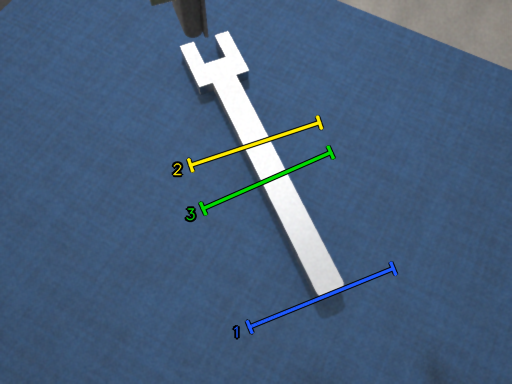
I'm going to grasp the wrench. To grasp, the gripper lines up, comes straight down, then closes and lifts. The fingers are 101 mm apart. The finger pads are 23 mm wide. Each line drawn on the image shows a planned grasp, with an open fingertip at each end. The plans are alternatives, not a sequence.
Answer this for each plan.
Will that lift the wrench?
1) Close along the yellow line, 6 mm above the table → Yes
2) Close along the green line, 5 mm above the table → Yes
